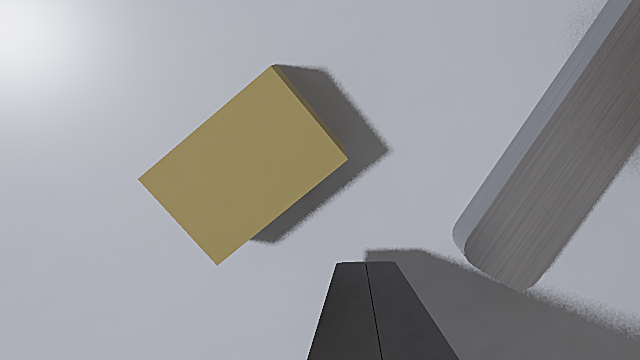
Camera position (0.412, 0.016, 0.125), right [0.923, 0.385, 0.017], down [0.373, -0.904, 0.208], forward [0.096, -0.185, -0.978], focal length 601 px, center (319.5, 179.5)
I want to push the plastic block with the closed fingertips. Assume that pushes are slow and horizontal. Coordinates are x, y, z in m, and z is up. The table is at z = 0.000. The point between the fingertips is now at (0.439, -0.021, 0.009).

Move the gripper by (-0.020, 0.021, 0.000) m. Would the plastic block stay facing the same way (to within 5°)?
No
